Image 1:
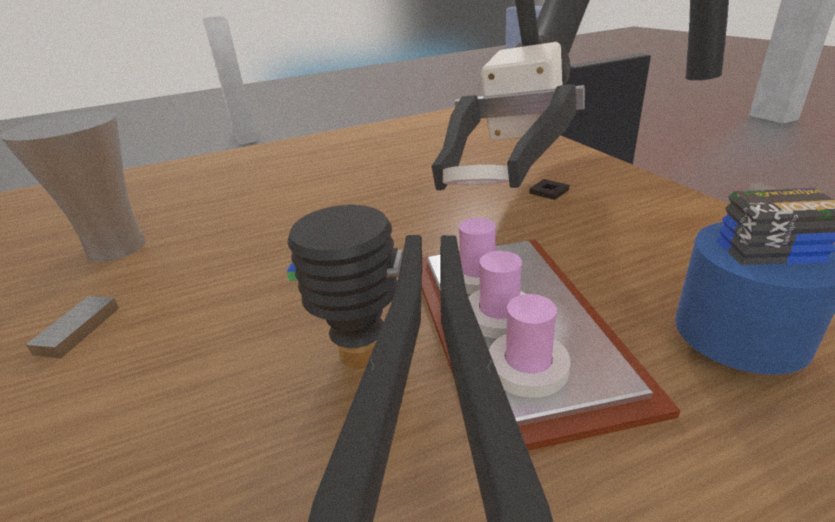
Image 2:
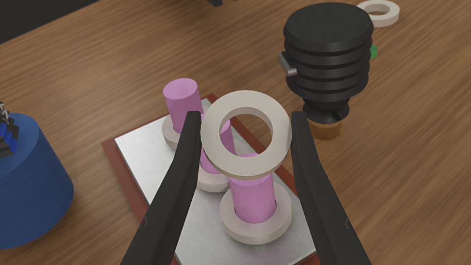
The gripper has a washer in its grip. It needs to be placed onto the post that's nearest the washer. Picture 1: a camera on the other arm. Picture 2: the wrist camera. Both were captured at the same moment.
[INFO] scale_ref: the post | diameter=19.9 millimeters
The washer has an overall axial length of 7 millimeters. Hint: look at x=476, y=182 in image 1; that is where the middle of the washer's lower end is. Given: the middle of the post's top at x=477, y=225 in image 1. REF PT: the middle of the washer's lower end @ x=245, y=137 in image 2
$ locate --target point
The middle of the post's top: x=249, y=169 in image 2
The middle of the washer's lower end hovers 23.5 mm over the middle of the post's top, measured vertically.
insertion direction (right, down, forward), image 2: [0.13, 0.73, 0.67]
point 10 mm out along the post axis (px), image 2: x=246, y=153
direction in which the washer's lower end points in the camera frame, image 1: [0.02, 1.00, 0.07]
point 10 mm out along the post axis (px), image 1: x=476, y=209
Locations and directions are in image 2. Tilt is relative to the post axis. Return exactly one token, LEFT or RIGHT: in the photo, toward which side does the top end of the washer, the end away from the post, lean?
RIGHT
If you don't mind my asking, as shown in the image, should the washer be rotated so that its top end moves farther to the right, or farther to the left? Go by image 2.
Its top end should move 4° farther to the left.
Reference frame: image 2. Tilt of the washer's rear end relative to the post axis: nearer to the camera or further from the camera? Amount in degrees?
27° nearer
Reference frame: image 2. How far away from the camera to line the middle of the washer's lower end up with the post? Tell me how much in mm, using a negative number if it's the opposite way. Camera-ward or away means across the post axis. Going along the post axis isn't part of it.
5
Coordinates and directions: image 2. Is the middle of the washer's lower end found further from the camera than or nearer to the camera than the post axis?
nearer
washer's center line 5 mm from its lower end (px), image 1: x=476, y=172
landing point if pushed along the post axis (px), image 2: x=251, y=176
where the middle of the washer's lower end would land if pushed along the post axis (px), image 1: x=477, y=222
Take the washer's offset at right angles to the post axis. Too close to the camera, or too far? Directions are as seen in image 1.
Too far.
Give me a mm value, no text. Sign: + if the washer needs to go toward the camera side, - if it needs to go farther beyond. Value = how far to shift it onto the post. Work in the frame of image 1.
5
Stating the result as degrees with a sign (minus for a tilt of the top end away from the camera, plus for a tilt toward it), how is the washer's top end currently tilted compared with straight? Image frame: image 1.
-28°
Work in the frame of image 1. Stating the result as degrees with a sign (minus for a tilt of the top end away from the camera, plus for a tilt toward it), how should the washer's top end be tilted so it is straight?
+28°
